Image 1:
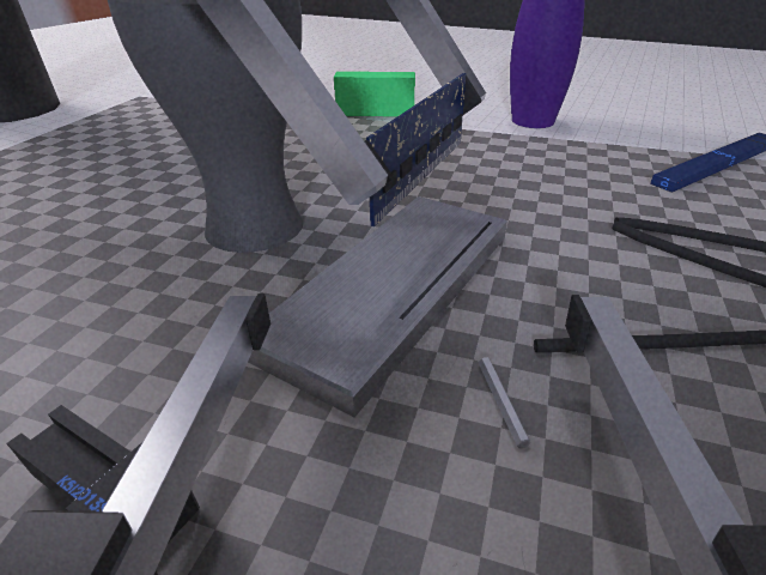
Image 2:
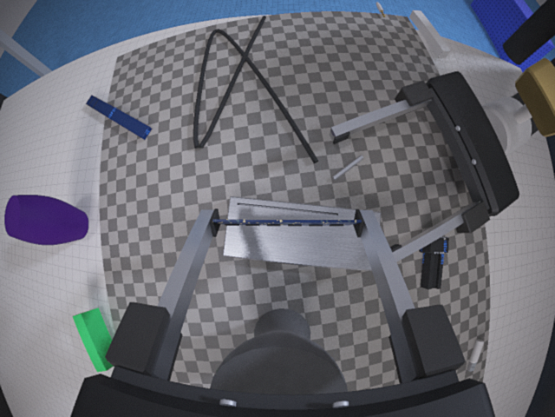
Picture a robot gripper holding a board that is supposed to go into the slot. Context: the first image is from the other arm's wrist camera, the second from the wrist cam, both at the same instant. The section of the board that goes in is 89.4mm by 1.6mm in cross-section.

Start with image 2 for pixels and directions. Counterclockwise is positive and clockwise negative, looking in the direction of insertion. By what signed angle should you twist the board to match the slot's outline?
-6°
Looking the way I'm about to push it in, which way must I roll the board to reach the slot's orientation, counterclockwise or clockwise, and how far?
Clockwise, 6°.
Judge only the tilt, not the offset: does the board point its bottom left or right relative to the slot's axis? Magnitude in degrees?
0 degrees
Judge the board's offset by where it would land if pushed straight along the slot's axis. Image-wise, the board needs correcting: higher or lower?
Higher
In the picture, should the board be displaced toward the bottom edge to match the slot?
No
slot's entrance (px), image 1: (451, 263)
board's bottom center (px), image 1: (422, 178)
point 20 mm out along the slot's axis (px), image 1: (455, 225)
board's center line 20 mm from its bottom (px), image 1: (424, 130)
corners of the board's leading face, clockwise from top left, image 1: (373, 223), (456, 144), (459, 145), (377, 224)
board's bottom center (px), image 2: (286, 224)
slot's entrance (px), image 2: (287, 209)
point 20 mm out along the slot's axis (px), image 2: (287, 205)
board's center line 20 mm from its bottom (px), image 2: (286, 222)
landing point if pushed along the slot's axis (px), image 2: (286, 227)
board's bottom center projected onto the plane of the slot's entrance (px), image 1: (420, 254)
